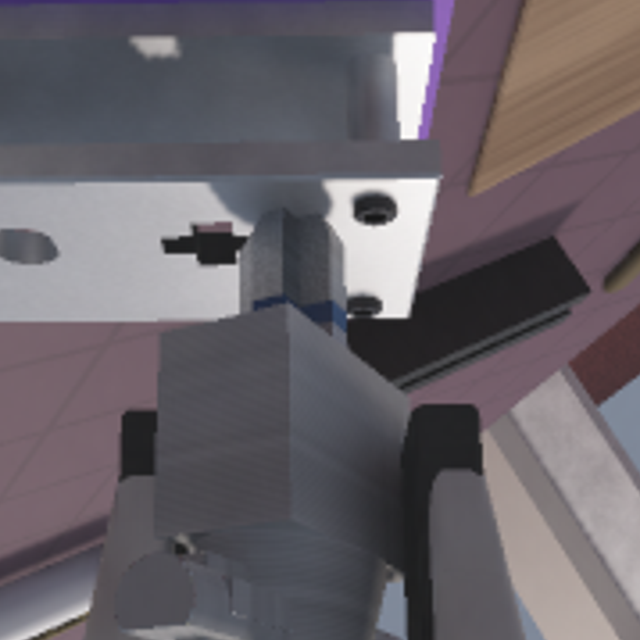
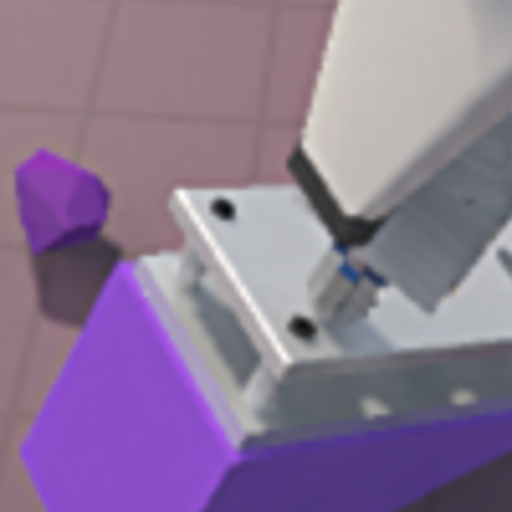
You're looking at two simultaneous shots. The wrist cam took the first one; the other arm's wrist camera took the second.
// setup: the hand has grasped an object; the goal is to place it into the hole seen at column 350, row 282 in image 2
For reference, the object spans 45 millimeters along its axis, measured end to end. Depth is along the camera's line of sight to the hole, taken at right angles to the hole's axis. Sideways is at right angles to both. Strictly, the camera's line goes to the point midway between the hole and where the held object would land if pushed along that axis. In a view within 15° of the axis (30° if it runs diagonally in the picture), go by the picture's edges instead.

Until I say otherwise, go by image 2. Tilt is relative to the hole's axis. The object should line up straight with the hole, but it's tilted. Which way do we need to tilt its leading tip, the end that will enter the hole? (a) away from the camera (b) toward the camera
b
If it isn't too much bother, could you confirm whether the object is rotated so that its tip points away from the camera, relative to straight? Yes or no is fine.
Yes
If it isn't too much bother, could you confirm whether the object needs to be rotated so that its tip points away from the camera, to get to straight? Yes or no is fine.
No
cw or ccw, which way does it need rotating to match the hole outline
cw
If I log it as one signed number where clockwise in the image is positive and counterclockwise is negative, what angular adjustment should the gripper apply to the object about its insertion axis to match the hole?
27°
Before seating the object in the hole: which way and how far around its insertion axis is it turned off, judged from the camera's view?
counterclockwise 27°
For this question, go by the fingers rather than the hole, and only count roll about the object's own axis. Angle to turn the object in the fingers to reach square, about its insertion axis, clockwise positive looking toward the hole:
+27°
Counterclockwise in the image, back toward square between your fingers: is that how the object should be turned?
No
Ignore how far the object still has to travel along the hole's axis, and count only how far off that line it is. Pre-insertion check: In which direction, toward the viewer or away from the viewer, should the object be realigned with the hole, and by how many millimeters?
Away from the viewer, 9.0 mm
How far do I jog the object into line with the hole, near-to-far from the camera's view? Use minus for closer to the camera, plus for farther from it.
+9.0 mm
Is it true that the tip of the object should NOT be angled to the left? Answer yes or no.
yes
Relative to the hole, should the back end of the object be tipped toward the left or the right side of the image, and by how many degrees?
Toward the left side, 3 degrees
